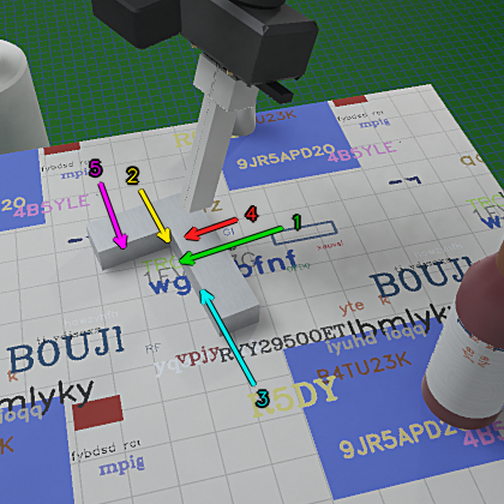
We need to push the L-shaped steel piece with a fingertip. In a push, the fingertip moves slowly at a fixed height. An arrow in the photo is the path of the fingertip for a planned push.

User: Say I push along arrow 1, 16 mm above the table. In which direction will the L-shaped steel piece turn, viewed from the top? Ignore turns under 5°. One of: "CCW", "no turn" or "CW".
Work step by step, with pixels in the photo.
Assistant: The push goes from (281, 228) to (181, 261).
In the photo, it goes mostly left.
The center of mass is at (180, 251). Projected to the push's height, it's at (179, 246).
The push's line passes below the center of mass.
Pushing left, below the center of mass, turns it clockwise.
Answer: CW
